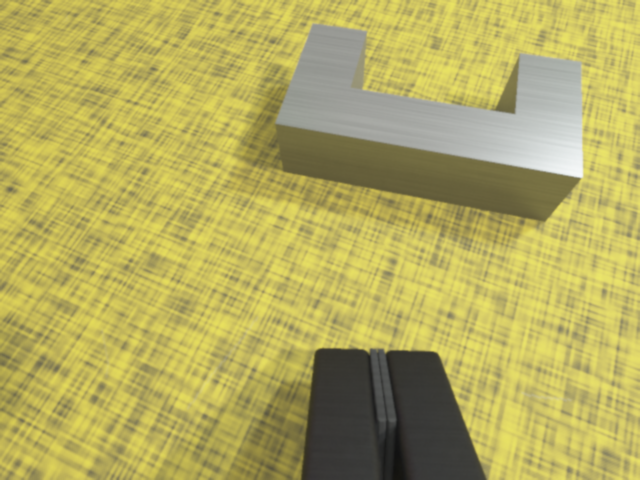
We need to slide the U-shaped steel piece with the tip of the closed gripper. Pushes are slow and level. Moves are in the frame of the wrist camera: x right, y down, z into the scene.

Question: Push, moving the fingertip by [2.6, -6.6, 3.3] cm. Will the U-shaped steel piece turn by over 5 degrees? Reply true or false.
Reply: true
